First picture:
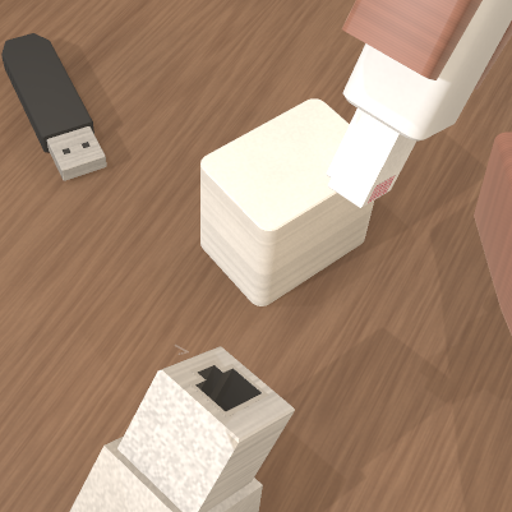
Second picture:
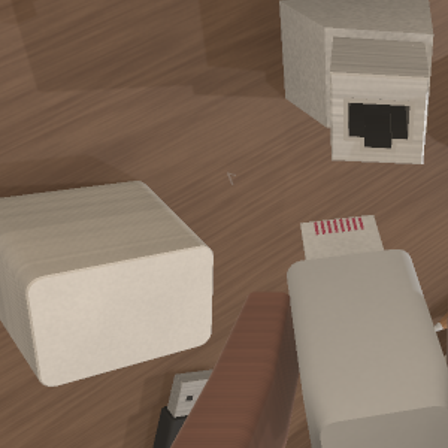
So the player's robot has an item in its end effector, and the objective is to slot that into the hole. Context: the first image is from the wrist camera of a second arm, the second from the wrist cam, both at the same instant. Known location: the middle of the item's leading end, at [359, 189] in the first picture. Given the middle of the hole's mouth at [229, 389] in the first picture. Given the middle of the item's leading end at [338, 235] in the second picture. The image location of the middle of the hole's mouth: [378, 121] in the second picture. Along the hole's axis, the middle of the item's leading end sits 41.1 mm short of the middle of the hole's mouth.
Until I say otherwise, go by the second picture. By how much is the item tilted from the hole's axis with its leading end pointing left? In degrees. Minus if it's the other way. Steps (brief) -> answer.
Leading end at [338, 235]
30 mm back along its center line: [367, 361]
If it were straight, that would be at [331, 363]
The difference has a component of 36.1 px right
At about 7.56 px/mm, that's 36.1 / 7.56 = 4.8 mm
Its tail end leans asin(4.8 / 30) = 9° that way, so its leading end points left
Final answer: 9

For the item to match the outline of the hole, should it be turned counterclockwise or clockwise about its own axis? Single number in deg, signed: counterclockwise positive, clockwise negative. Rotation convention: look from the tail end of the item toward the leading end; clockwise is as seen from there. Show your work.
Across its leading end, its midline runs from [302, 239] to [374, 231]
Matched to the hole, that would run from [302, 237] to [374, 233]
So it's rolled about 4° counterclockwise
Final answer: -4

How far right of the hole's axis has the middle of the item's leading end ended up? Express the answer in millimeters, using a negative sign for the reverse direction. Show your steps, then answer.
Leading end at [338, 235], hole at [378, 121]
Gap along the axis ≈ 41.1 mm
Pushed straight in, it lands at [345, 119]
Its miss has a component of 33.4 px left
Scale that way ≈ 5.0 px/mm
Offset = 33.4 / 5.0 = 6.7 mm
Final answer: -6.7

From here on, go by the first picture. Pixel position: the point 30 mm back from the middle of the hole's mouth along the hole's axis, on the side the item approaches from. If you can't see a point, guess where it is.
[309, 249]

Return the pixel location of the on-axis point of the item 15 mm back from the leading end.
[399, 110]

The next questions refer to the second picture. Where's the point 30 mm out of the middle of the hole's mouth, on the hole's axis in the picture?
[379, 200]

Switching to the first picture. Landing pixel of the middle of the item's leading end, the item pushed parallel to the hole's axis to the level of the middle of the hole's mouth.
[249, 379]
